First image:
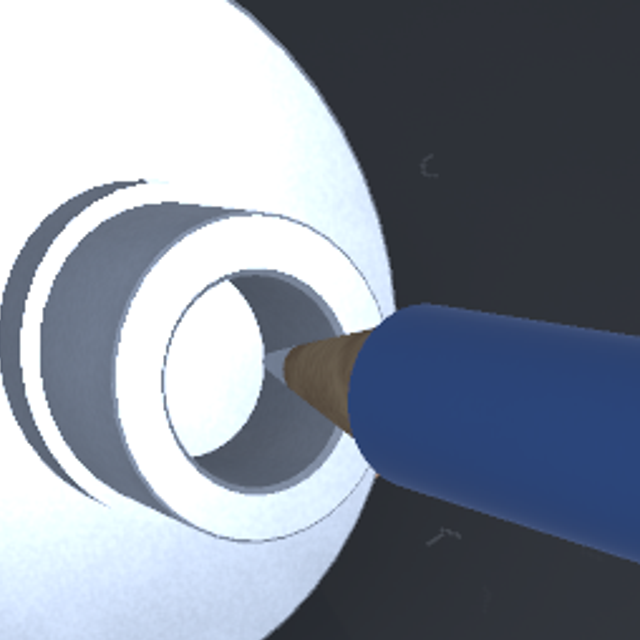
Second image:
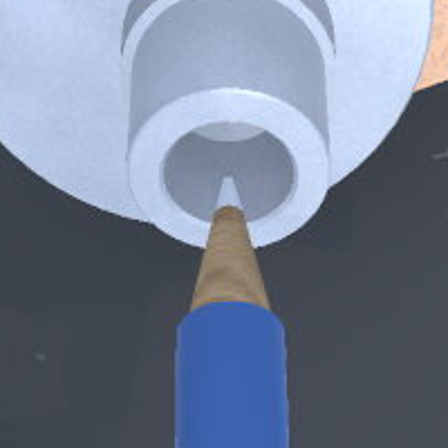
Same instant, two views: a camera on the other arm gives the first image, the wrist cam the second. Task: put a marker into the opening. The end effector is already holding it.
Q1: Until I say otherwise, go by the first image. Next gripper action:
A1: Move the marker 3 mm toward the bottom of the picture. Then slide it straight in.

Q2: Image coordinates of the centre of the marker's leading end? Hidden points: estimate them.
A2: (269, 361)

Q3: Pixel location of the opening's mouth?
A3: (261, 385)

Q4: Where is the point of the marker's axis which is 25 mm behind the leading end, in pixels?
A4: (392, 390)

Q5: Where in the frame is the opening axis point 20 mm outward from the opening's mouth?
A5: (352, 411)

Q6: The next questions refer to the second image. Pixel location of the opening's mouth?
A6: (228, 180)

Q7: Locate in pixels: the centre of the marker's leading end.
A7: (228, 180)

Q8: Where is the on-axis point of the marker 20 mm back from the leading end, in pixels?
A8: (229, 279)

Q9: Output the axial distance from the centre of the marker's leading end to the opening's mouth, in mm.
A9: 3

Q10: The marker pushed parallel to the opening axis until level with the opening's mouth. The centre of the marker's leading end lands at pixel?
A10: (228, 167)

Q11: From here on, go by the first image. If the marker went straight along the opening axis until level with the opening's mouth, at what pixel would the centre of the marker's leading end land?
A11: (257, 358)
